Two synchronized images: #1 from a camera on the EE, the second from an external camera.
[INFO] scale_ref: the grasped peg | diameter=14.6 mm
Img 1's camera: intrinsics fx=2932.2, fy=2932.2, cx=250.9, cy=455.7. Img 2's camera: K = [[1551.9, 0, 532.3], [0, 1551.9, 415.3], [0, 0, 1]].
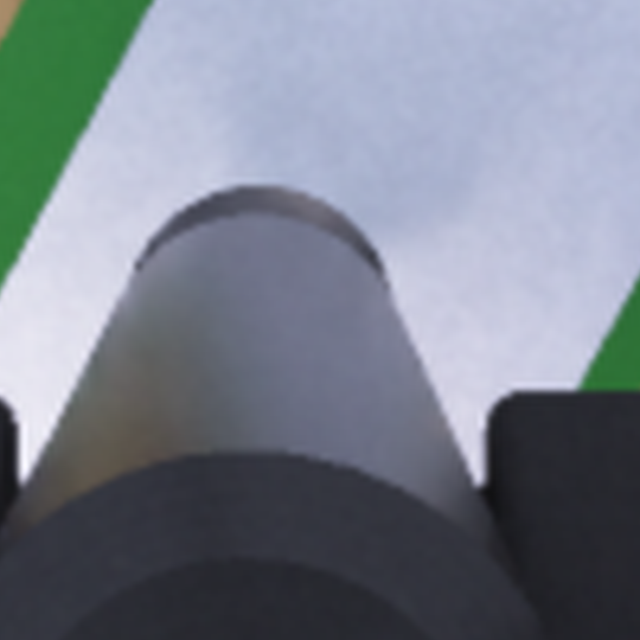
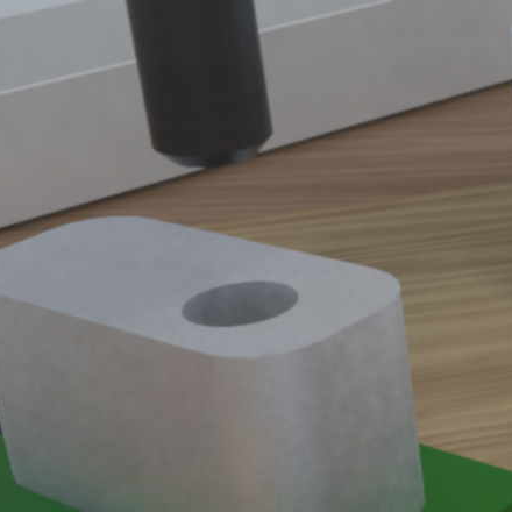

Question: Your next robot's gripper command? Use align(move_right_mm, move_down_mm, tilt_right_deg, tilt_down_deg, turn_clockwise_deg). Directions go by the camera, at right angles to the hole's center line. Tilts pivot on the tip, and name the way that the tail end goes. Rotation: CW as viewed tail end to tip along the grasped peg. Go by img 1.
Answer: align(0.1, -0.1, 0, 0, 0)

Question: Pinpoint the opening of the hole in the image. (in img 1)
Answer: (259, 320)

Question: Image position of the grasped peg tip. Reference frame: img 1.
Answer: (256, 363)

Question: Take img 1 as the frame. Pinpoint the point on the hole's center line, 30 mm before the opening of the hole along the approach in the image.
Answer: (256, 389)

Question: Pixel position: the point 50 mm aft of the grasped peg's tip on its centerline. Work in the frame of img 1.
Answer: (251, 553)

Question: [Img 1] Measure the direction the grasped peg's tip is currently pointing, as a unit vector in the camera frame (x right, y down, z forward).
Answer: [0.00, -0.15, 0.99]

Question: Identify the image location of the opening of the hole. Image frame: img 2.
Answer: (240, 303)

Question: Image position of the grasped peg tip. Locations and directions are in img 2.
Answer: (215, 154)

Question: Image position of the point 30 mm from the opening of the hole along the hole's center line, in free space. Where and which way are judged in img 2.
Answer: (201, 70)

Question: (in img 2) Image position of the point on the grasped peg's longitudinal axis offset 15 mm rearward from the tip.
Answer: (195, 30)

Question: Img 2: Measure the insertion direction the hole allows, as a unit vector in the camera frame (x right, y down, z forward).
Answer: [0.07, 0.89, 0.45]

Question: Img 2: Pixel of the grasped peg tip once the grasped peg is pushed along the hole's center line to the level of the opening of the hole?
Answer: (240, 303)

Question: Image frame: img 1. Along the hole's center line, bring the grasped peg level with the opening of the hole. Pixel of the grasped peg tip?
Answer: (257, 321)
